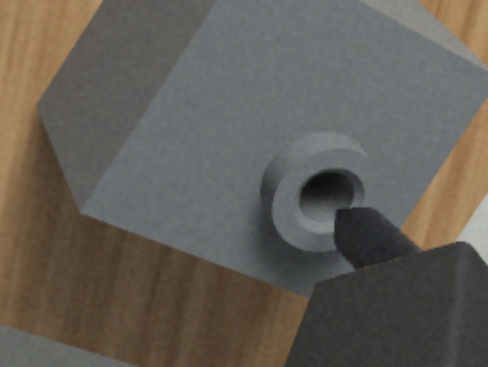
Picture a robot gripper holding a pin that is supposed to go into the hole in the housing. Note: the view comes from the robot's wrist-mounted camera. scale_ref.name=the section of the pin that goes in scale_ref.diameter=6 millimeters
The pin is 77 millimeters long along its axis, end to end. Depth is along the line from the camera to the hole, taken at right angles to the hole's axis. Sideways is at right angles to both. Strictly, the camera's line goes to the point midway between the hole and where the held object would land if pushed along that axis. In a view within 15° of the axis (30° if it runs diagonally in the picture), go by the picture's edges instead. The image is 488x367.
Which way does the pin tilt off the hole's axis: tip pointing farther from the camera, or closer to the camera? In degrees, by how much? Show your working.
If it were straight, the pin would be seen about 34° from end-on
It's seen about 21° from end-on
Its back end leans 34 - 21 = 13° closer to the camera, so its tip points farther from the camera
So: 13° farther
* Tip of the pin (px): (339, 212)
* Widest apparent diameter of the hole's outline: 58 px
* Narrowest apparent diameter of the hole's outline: 47 px
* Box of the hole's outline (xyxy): [301, 175, 356, 226]
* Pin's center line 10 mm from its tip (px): (363, 236)
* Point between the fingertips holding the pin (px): (452, 322)
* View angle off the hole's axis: 34°
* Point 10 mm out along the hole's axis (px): (359, 242)
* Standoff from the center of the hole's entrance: 3.0 mm
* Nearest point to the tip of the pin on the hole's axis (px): (338, 213)
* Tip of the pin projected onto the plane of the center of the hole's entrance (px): (330, 200)
